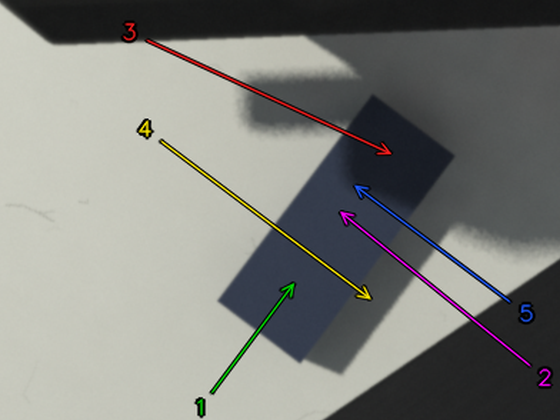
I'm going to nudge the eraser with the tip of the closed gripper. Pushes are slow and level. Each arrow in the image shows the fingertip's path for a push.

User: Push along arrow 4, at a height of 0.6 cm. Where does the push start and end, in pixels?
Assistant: From (161, 141) to (369, 298)

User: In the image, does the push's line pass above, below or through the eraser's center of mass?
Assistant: Below it

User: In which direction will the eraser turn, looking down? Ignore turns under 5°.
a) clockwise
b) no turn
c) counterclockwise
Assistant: c
